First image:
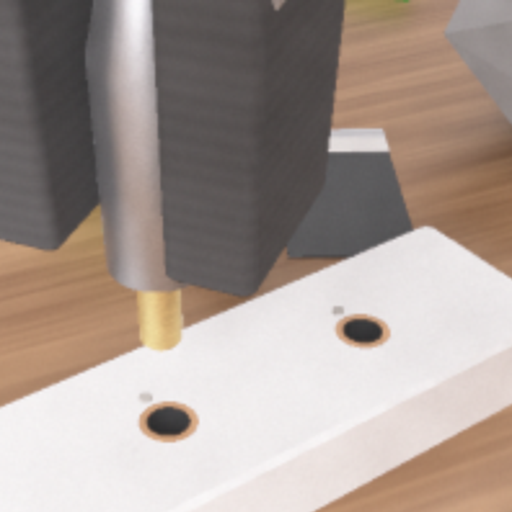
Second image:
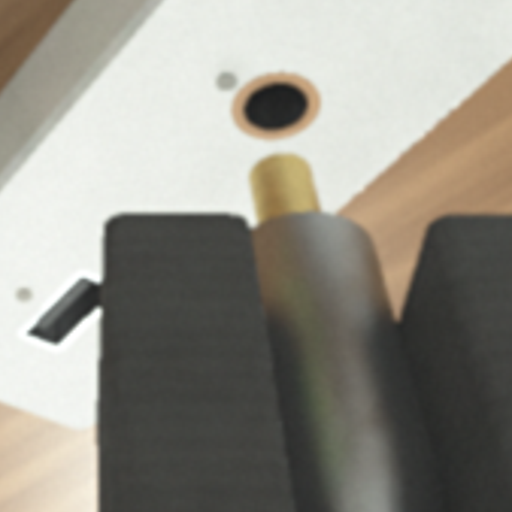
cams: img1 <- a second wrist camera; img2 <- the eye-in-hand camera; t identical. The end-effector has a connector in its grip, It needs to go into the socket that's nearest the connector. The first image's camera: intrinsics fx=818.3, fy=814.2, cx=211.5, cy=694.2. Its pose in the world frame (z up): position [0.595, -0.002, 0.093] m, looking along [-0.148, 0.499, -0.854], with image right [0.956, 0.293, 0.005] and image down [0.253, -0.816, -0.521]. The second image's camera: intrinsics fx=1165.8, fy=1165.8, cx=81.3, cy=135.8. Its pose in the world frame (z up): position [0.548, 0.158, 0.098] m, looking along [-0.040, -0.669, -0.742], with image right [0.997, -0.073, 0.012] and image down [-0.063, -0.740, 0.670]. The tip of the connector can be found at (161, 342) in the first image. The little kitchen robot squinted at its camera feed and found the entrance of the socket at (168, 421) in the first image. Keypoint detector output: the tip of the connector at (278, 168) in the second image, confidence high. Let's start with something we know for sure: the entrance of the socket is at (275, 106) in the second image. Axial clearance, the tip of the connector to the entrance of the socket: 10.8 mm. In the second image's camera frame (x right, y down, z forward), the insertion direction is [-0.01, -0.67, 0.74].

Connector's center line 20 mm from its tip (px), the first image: (154, 182)
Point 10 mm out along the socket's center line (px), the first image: (165, 360)
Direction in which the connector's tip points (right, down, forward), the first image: [-0.01, 0.51, 0.86]
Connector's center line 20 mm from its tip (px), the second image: (318, 356)
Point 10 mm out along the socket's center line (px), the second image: (291, 180)
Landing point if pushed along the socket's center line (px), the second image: (262, 89)
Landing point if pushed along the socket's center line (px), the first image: (164, 409)

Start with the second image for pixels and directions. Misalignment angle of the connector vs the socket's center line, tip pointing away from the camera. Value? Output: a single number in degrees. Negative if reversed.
0

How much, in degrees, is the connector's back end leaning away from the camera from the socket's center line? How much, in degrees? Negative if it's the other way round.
0

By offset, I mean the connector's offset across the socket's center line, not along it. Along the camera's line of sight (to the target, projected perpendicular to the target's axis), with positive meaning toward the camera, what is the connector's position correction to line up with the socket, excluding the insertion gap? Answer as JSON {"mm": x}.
{"mm": -2.5}

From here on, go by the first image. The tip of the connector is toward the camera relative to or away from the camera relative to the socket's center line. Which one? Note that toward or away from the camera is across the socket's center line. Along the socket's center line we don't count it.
Away

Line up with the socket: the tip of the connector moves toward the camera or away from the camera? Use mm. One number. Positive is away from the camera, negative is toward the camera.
-2.6
